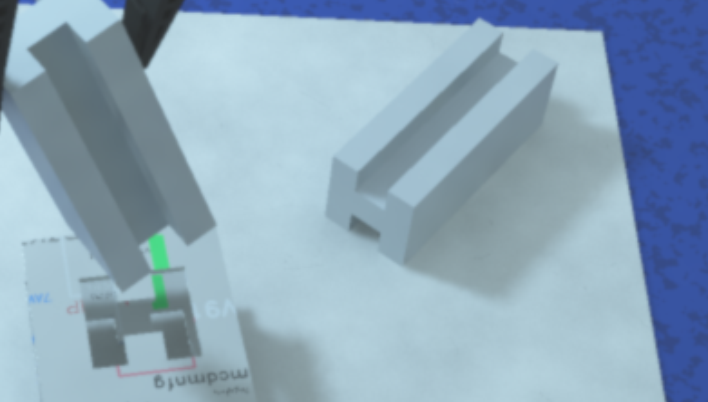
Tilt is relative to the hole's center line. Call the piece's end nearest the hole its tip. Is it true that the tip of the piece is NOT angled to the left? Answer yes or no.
yes
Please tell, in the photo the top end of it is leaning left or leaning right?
left
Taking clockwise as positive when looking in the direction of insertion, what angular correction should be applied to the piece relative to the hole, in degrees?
23°
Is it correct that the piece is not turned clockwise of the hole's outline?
Yes
